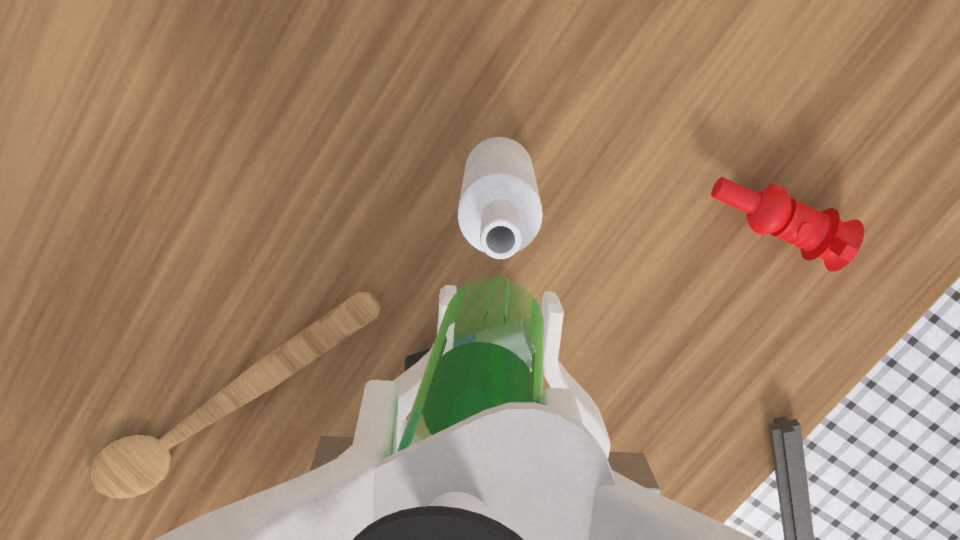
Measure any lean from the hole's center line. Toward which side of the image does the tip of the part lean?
Right
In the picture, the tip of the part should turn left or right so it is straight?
left
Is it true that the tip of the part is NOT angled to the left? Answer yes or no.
yes
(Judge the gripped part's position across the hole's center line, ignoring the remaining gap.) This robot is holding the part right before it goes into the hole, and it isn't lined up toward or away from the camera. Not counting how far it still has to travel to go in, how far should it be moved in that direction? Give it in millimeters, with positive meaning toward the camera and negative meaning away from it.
-3.6 mm
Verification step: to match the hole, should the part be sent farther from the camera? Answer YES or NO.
YES
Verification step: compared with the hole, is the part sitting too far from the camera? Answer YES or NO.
NO
